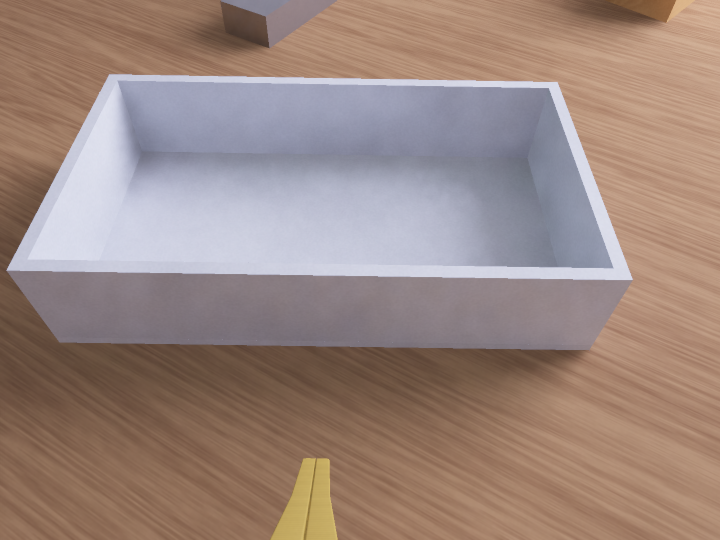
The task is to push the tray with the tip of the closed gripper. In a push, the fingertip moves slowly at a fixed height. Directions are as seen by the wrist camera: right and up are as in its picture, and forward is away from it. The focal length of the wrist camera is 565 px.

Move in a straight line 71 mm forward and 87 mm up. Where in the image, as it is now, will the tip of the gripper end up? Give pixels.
(331, 160)

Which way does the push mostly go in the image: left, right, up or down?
up

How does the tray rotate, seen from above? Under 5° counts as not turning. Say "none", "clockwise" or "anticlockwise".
none

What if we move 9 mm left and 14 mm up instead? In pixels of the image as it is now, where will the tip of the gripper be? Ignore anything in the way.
(276, 413)

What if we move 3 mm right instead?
(327, 472)

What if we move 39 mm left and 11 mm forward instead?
(165, 457)

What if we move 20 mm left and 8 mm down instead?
(231, 505)
